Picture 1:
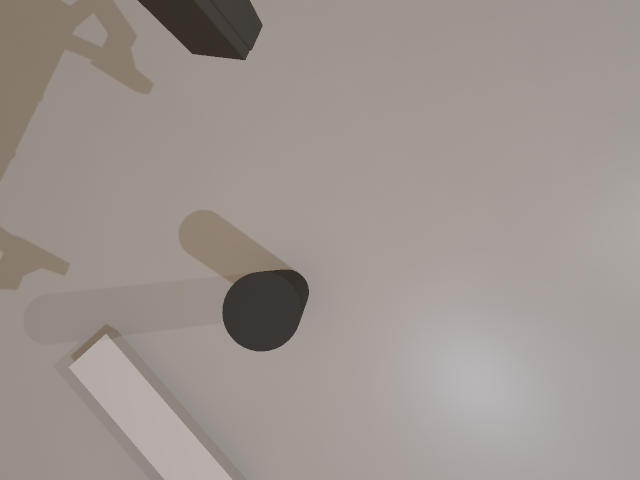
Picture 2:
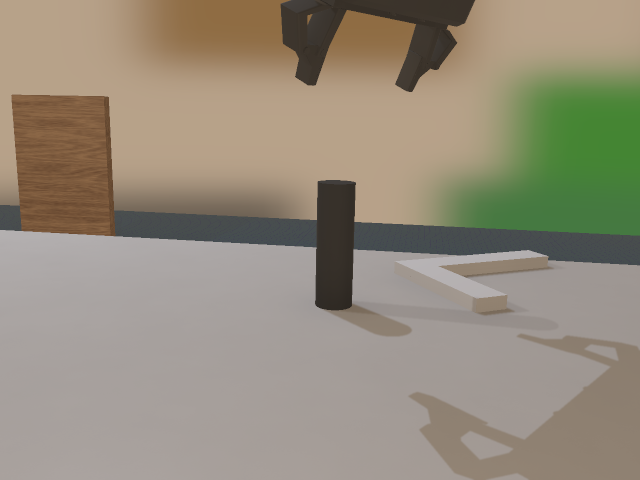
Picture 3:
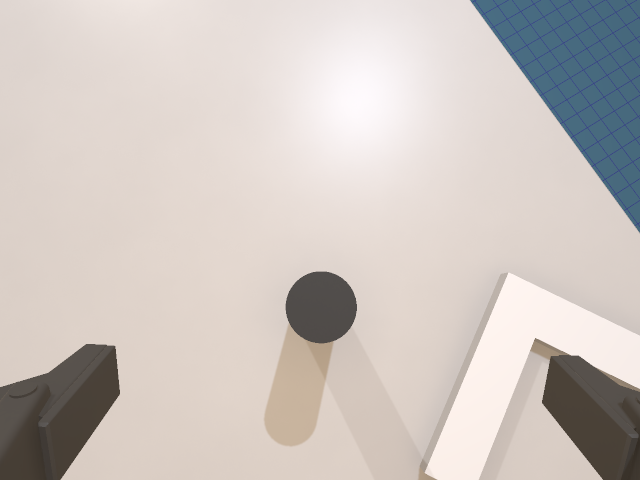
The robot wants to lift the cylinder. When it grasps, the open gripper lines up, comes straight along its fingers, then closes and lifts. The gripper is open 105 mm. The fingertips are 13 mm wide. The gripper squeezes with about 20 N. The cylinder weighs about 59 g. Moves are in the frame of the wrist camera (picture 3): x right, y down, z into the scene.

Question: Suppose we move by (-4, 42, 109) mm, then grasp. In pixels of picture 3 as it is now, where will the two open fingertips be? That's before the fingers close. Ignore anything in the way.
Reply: (210, 391) and (425, 396)

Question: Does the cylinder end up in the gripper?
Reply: No.
